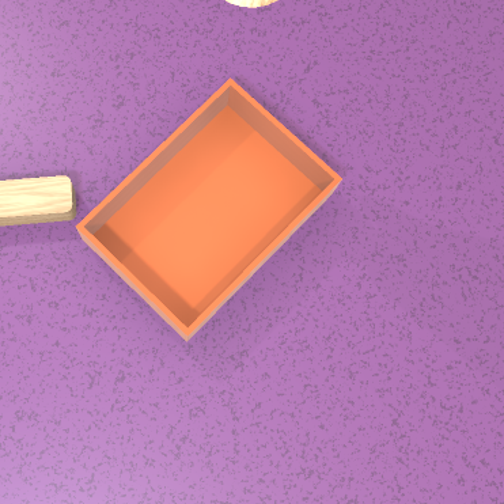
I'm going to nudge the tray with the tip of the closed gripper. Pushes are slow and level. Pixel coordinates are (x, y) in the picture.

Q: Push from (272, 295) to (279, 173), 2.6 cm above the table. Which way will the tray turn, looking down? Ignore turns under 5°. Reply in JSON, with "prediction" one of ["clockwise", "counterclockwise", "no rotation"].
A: {"prediction": "counterclockwise"}
